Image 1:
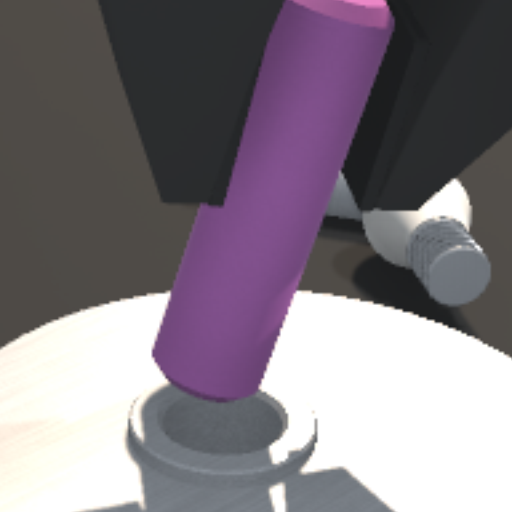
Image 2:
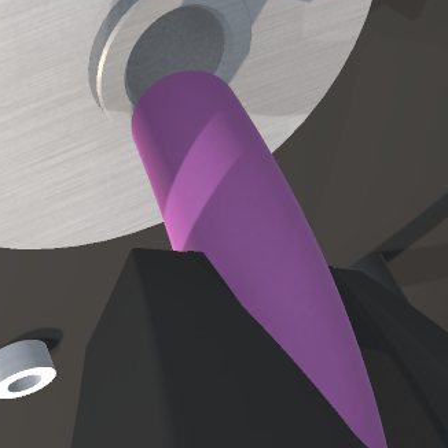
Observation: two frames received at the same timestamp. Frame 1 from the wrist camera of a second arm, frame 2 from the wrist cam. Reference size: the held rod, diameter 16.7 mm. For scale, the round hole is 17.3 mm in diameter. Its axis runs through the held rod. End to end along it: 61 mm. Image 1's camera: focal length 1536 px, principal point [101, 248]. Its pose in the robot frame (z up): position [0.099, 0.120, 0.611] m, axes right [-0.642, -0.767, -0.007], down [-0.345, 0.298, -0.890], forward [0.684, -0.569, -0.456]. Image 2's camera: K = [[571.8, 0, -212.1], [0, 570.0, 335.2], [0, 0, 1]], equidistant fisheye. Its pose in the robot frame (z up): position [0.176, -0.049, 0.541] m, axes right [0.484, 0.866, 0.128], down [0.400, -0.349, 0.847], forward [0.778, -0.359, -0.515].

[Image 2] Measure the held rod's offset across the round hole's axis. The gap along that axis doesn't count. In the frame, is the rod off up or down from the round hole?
down
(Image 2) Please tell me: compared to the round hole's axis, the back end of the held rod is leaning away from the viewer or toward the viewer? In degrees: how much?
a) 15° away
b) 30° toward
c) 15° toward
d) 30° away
c
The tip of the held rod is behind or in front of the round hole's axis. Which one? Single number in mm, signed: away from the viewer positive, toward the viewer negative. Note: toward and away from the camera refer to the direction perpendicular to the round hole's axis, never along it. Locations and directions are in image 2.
+4
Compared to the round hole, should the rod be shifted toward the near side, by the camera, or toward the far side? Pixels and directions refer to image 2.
Toward the near side, 4 mm.
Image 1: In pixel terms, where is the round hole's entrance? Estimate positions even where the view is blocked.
[222, 417]
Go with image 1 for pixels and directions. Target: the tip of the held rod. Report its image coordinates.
[202, 378]
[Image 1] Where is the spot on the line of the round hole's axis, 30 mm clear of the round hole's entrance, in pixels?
[229, 230]
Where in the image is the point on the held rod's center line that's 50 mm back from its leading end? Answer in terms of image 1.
[313, 63]
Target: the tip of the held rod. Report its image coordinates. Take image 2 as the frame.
[181, 112]
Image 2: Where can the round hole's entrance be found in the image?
[181, 63]
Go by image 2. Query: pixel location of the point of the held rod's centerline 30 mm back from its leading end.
[257, 284]
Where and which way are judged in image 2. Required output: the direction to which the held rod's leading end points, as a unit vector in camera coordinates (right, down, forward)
[0.16, -0.84, 0.52]
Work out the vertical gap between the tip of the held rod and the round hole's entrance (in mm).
3 mm
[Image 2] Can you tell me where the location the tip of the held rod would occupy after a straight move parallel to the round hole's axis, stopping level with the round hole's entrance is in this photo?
[170, 100]
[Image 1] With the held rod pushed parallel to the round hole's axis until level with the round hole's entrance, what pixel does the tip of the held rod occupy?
[201, 394]
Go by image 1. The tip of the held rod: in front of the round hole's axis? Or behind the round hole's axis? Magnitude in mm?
Behind, 6 mm
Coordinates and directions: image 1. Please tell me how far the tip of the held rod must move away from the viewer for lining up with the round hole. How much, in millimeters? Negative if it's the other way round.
-6
